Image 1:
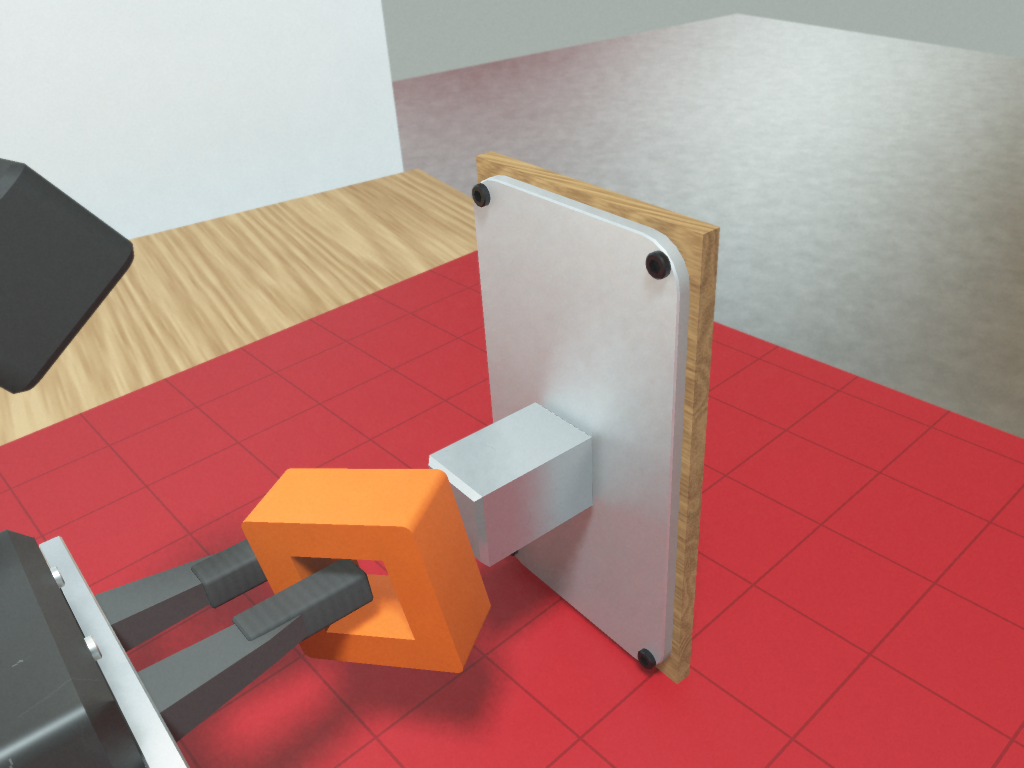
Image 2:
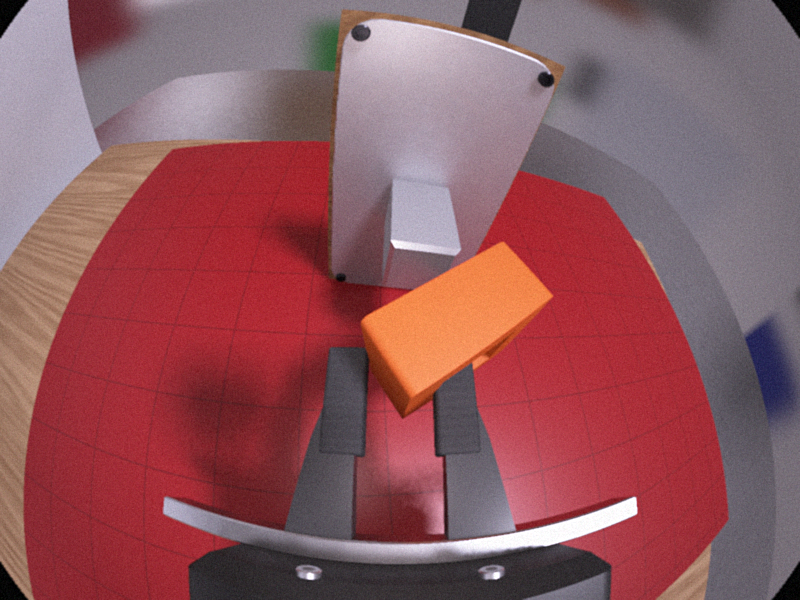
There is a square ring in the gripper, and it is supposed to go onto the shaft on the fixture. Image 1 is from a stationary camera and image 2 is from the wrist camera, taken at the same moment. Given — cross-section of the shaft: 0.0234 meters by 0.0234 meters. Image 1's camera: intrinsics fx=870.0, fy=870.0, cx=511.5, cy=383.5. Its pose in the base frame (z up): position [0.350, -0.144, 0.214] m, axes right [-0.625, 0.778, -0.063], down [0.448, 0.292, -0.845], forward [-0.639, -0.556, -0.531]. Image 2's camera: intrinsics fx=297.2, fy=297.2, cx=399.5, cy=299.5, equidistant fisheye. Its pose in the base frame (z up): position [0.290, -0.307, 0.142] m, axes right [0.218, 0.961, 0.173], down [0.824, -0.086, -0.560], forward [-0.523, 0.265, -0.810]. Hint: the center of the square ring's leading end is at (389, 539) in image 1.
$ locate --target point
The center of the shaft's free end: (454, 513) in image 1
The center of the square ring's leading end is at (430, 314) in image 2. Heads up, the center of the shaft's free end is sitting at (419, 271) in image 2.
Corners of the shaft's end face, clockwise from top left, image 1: (428, 465), (474, 501), (480, 562), (436, 523)
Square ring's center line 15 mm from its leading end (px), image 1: (362, 583)
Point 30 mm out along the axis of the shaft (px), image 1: (354, 568)
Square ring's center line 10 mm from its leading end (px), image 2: (450, 341)
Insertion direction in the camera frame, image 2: [0.00, -0.82, 0.57]
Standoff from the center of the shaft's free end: 20 mm
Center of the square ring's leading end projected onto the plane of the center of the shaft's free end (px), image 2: (426, 263)
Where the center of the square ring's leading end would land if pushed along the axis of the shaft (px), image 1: (456, 503)

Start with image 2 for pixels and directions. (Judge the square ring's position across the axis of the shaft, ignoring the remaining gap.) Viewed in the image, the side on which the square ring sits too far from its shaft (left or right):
Right

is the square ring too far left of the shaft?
no

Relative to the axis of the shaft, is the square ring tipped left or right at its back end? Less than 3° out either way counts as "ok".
Right

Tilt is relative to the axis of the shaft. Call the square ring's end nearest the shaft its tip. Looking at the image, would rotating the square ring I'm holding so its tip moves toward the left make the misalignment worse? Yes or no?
Yes

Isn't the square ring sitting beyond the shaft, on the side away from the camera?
No

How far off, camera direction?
4 mm too close to the camera.

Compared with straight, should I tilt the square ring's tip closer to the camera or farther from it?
Farther from the camera.

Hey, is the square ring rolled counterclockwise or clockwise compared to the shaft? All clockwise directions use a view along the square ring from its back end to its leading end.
Counterclockwise

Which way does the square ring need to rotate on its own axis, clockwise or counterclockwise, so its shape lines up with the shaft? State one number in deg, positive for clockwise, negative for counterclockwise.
10
